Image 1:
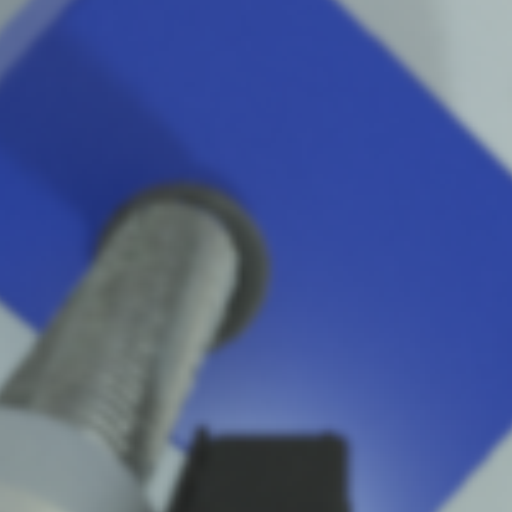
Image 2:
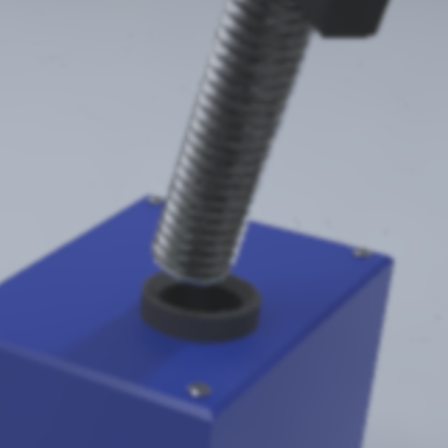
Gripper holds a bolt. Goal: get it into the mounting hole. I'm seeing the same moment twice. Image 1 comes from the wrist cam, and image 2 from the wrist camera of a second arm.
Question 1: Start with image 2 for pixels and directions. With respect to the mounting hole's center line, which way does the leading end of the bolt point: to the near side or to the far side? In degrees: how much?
far side, 14 deg
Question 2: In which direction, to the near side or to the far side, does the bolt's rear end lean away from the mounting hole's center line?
near side
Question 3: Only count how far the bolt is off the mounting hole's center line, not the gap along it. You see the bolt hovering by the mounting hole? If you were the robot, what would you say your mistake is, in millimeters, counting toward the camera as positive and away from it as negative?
+3 mm
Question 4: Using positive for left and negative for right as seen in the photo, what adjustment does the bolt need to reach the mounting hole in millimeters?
-3 mm
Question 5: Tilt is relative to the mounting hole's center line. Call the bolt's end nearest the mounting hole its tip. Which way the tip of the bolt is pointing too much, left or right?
It points too much to the left.
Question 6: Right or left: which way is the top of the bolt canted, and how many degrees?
Right, 9 degrees
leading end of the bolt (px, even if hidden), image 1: [175, 260]
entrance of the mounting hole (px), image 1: [185, 274]
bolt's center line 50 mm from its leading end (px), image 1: [87, 414]
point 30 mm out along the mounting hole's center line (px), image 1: [220, 333]
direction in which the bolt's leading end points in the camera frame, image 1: [0.04, -0.28, 0.96]
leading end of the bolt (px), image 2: [190, 259]
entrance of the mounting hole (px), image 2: [201, 290]
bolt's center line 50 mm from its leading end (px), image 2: [264, 34]
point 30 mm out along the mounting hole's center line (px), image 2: [217, 145]
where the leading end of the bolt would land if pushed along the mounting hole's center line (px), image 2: [186, 295]
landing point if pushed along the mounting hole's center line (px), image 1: [167, 248]
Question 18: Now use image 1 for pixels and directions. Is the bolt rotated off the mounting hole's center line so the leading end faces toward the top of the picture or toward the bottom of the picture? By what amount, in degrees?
up, 4 deg
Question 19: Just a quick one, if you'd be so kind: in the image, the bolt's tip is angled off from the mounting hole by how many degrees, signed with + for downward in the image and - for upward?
-4°
